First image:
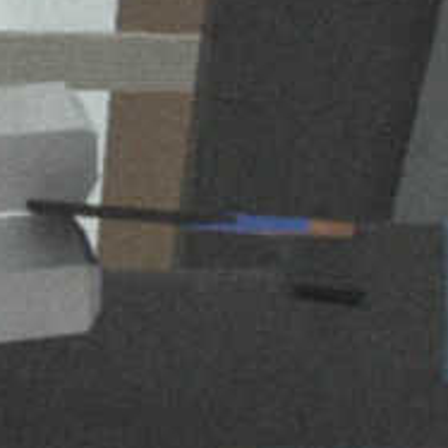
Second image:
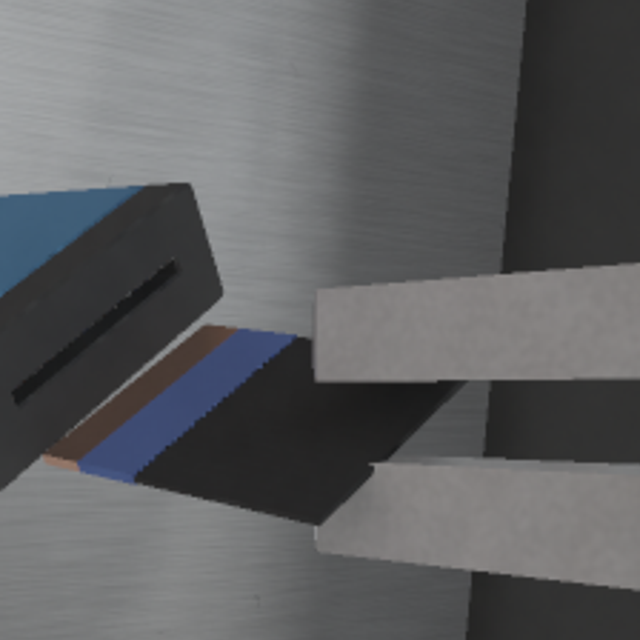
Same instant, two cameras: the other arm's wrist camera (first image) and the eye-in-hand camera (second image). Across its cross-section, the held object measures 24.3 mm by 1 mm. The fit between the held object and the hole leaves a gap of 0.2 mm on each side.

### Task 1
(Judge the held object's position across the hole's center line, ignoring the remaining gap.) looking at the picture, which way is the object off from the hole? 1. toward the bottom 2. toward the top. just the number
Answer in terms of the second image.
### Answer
1

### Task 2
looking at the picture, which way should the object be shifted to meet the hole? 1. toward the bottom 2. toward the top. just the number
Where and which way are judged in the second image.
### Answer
2

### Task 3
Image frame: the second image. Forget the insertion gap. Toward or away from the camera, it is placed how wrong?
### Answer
Too far away from the camera

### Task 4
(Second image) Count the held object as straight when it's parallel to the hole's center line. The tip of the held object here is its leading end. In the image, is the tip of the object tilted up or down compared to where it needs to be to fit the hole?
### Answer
up

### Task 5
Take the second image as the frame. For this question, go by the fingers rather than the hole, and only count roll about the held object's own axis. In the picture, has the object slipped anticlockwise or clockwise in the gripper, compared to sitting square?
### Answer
anticlockwise
